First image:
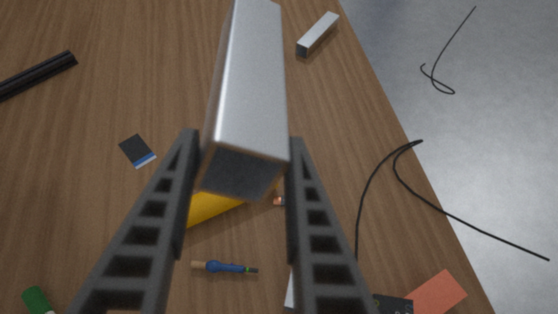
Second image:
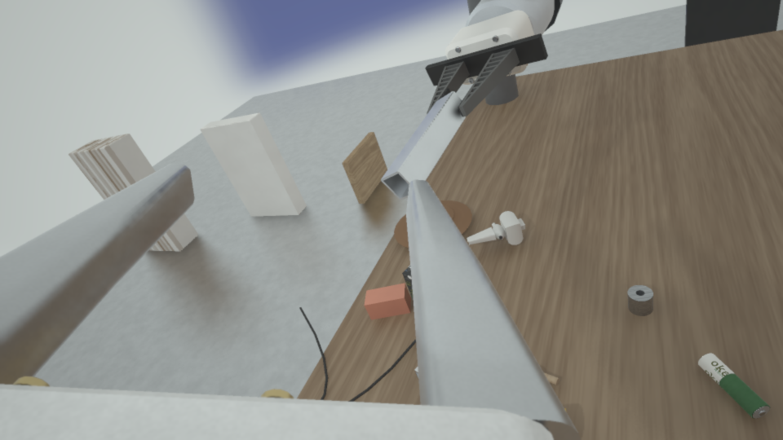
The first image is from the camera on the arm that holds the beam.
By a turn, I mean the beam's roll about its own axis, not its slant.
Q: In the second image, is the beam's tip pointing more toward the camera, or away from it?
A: toward

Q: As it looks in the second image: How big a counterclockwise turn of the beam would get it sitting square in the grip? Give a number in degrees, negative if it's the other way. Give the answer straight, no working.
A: -16.9
